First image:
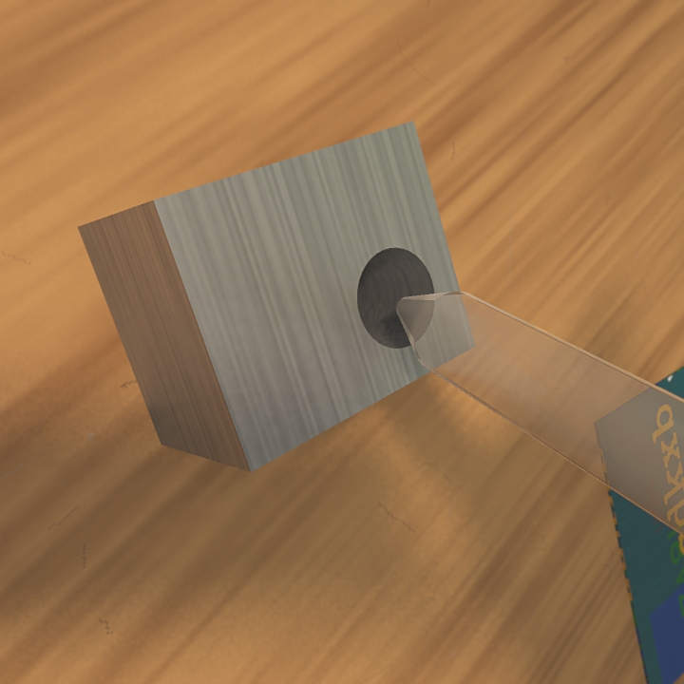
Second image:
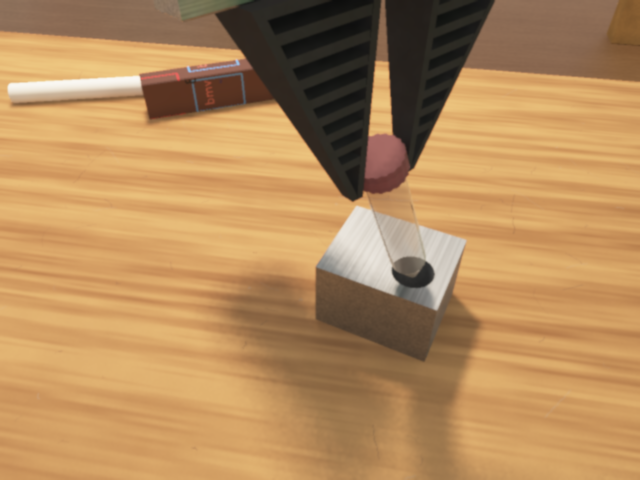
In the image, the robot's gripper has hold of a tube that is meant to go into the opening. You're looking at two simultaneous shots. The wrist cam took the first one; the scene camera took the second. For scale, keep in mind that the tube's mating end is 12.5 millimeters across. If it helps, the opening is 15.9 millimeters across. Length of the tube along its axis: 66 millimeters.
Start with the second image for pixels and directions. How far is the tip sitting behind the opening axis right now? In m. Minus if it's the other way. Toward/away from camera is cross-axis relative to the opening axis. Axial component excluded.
-0.002
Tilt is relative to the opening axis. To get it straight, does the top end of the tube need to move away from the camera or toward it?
Away
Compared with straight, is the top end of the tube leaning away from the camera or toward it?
Toward
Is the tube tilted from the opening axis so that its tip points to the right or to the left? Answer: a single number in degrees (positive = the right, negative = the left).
12.9
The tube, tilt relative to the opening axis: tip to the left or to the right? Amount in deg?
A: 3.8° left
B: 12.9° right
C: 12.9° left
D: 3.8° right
B
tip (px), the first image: (404, 306)
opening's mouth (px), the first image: (397, 298)
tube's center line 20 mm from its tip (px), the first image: (488, 354)
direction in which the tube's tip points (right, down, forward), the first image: [-0.52, -0.37, 0.78]
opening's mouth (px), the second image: (412, 271)
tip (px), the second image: (412, 273)
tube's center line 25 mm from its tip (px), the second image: (401, 237)
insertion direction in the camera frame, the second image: [0.00, 0.72, 0.70]
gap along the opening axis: 0.001 m
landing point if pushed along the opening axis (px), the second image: (412, 274)
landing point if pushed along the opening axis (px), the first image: (401, 306)
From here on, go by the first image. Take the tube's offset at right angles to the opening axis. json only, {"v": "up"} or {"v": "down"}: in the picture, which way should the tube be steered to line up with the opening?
{"v": "up"}
